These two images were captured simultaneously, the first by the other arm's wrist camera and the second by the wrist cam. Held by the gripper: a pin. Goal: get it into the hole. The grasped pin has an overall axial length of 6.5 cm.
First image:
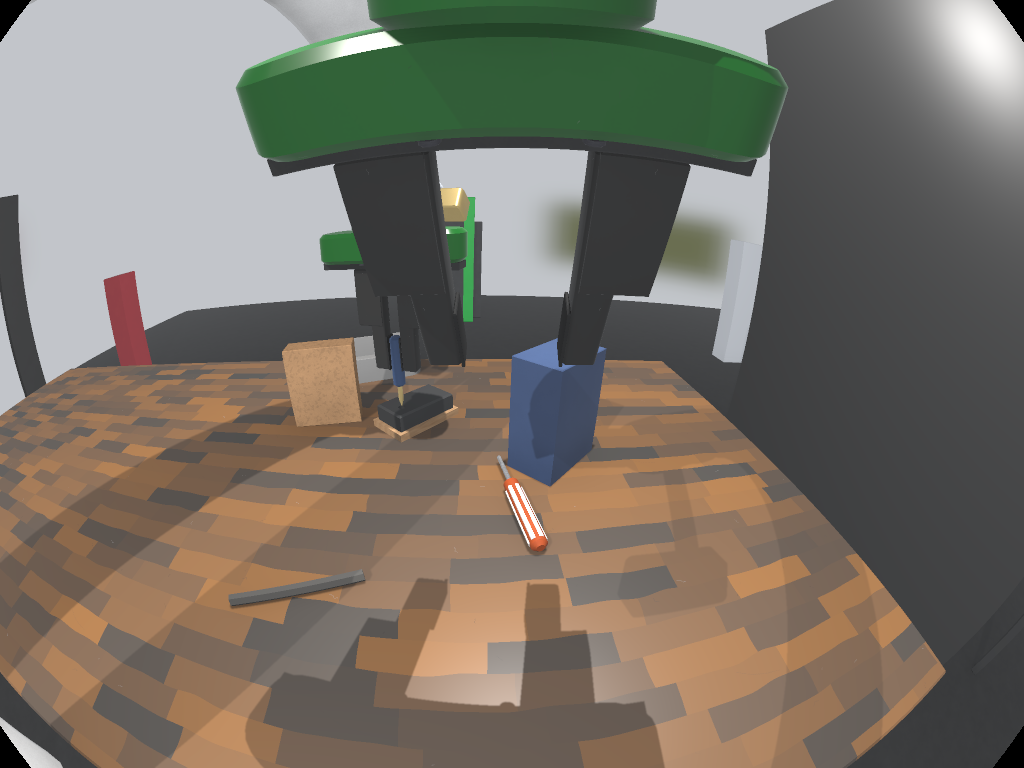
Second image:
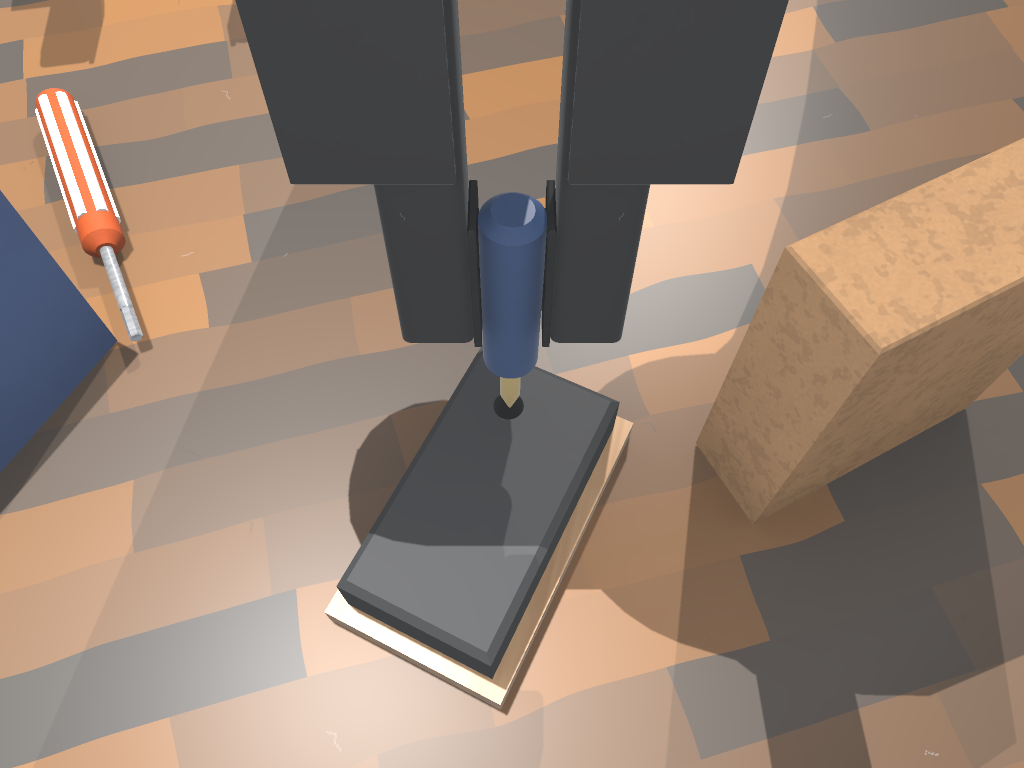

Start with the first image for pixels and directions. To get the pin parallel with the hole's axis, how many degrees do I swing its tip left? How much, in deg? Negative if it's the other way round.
1

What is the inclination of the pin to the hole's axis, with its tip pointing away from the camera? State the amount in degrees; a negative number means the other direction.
0

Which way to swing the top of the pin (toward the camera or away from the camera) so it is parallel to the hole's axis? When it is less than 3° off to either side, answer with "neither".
neither

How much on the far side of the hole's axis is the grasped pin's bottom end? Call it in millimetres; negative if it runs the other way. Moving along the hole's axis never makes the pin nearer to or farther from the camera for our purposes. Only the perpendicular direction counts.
0.8

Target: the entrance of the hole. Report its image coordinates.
(401, 407)

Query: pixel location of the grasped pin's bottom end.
(401, 405)

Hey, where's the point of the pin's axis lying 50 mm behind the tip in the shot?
(396, 352)

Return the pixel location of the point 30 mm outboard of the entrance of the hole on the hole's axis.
(399, 376)

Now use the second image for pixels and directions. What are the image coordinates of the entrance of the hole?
(508, 405)

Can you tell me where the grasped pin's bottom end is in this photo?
(509, 406)

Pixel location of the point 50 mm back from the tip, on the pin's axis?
(512, 269)

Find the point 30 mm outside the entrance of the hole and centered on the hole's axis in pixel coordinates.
(508, 333)

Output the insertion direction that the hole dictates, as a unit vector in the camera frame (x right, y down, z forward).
[0.00, 0.49, 0.87]

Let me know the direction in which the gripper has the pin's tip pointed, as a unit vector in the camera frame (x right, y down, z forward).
[-0.01, 0.49, 0.87]

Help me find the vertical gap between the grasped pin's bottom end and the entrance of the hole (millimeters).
1.1 mm

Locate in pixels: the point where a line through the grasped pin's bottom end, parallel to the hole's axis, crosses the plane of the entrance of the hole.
(509, 408)

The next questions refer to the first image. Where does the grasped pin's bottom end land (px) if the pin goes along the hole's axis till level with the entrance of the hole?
(402, 406)

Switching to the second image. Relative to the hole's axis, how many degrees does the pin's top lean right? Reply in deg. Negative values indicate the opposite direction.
1

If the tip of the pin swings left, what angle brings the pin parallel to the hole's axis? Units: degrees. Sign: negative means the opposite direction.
-1
